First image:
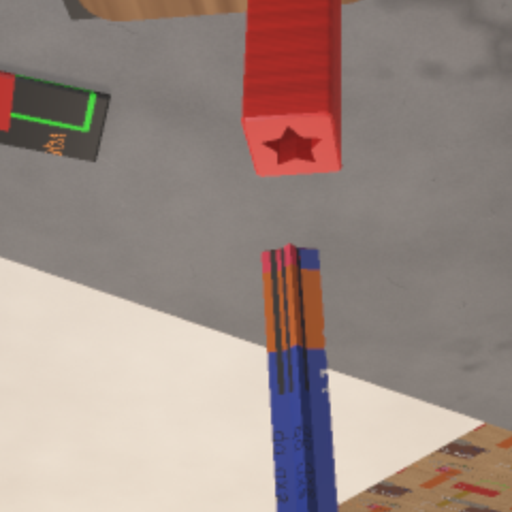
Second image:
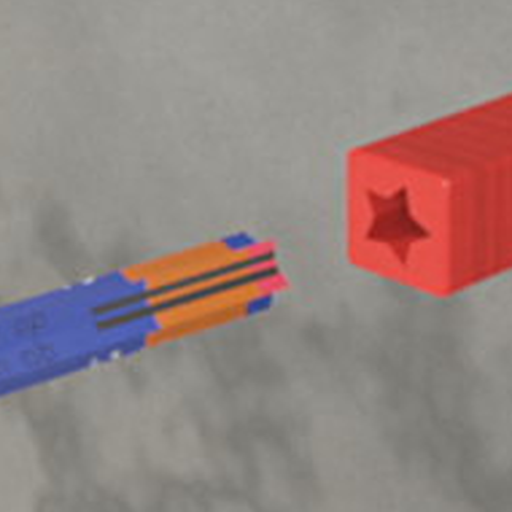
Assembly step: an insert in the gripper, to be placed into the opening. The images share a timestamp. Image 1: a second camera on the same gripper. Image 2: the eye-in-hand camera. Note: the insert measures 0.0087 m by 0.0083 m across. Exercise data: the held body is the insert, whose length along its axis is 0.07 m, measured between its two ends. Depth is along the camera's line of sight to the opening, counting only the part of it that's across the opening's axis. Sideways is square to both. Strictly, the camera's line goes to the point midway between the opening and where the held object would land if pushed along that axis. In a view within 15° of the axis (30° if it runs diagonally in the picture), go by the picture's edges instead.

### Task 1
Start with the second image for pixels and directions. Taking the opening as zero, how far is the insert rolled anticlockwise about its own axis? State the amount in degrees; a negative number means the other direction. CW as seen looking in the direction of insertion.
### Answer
-8
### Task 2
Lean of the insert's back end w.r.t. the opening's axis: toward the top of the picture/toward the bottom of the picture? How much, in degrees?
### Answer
3° up
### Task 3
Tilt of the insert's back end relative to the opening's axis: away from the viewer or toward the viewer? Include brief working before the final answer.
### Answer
If it were straight, the insert would be seen about 49° from end-on
It's seen about 60° from end-on
Its back end leans 60 - 49 = 11° away from the viewer, so its leading end points toward the viewer
Answer: Away
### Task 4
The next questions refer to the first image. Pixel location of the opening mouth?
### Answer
x=293, y=147
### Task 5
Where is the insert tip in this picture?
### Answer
x=289, y=252
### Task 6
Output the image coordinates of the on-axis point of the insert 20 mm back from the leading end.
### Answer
x=298, y=376
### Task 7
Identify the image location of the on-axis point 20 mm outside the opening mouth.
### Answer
x=290, y=251
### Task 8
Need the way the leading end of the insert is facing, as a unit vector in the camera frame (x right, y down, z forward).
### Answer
[-0.08, -0.95, 0.29]
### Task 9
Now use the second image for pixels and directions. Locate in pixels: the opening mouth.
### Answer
x=393, y=223
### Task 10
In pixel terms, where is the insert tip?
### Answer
x=266, y=267
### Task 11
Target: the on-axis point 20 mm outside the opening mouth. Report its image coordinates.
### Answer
x=269, y=271
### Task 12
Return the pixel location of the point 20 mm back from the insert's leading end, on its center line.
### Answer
x=107, y=317
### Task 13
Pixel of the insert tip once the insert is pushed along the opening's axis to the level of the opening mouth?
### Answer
x=388, y=219
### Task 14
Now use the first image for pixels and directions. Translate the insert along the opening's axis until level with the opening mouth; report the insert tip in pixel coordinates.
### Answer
x=292, y=150
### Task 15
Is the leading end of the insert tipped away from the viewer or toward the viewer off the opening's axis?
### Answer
Toward
